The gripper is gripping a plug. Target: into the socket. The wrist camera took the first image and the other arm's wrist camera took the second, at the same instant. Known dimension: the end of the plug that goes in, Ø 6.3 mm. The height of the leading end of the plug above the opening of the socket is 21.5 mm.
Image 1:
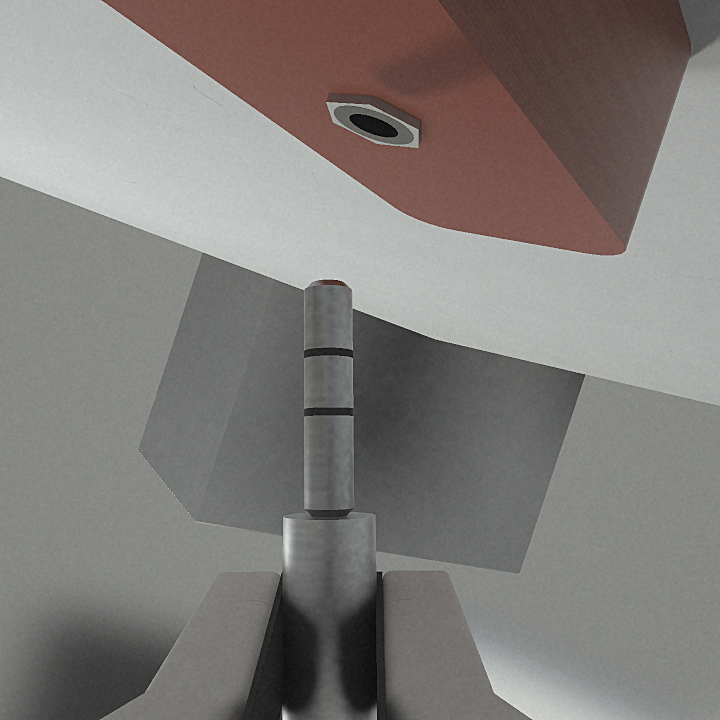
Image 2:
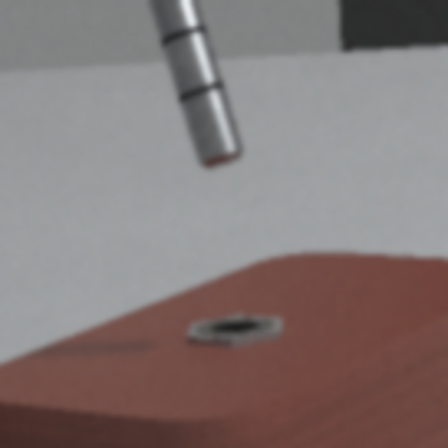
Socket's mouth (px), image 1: (373, 125)
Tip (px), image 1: (328, 283)
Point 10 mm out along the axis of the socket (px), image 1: (349, 198)
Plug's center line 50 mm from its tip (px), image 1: (330, 681)
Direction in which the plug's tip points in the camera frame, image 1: [-0.01, -0.99, 0.12]
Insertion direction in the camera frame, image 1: [0.31, -0.95, 0.00]
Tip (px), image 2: (223, 164)
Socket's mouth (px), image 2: (234, 327)
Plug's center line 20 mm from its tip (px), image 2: (177, 14)
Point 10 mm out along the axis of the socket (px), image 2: (229, 253)
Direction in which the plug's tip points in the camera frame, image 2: [0.31, 0.94, 0.15]
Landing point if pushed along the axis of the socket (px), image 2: (235, 325)
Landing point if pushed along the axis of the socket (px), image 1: (379, 128)
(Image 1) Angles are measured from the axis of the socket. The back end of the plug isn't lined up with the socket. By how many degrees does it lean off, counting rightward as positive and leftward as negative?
+18°
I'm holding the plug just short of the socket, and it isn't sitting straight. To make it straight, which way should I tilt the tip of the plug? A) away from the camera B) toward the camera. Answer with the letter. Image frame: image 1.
B
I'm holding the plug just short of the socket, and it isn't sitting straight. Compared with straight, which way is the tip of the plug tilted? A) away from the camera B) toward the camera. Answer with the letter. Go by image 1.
A
